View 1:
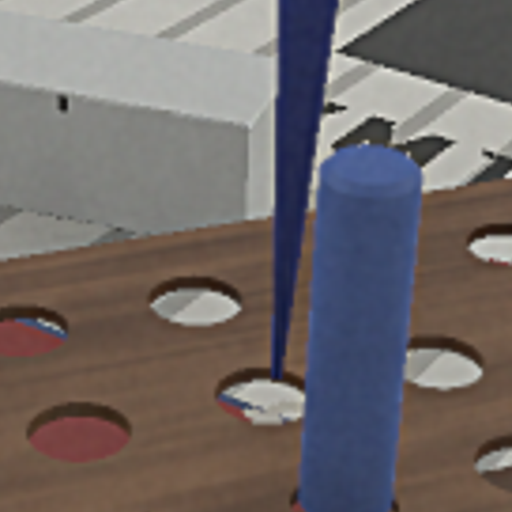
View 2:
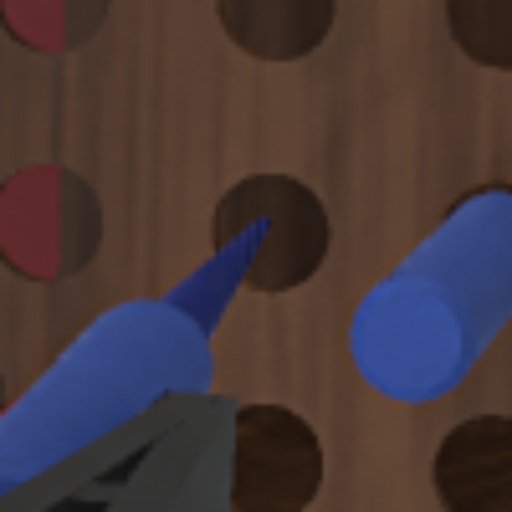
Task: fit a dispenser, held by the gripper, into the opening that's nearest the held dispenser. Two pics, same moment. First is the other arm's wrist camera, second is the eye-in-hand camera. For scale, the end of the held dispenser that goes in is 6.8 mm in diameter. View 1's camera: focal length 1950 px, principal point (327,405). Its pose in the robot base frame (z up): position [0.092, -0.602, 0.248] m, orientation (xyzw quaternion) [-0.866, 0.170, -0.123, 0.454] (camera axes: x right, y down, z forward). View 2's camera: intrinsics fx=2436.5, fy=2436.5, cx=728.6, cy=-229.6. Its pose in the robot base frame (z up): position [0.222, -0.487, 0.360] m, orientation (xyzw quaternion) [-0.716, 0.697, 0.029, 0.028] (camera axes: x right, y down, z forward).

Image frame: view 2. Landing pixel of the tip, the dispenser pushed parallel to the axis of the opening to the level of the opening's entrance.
(270,218)
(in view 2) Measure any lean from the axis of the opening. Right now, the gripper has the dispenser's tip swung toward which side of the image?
Left
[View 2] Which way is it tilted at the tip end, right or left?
left
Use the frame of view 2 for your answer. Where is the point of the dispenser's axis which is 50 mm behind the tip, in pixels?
(158,351)
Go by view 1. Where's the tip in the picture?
(276,376)
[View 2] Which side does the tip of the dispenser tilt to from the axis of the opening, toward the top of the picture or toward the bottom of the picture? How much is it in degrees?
up, 1 degree
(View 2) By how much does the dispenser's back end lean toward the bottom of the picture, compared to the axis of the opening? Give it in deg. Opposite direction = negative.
1
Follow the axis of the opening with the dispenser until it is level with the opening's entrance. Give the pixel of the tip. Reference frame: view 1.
(275,392)
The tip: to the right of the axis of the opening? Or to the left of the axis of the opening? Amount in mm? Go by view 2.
0.0 mm
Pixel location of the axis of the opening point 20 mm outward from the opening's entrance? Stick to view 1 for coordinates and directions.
(271,250)
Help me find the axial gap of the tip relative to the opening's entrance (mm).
2.4 mm
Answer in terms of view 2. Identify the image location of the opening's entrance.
(270,233)
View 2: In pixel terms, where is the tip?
(264,223)
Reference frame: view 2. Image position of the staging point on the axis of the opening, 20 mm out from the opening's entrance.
(213,273)
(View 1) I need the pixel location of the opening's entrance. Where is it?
(264,394)
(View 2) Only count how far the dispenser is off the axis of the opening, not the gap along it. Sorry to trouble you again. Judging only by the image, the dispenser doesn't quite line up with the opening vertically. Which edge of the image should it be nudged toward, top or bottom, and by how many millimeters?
Bottom, 1.5 mm
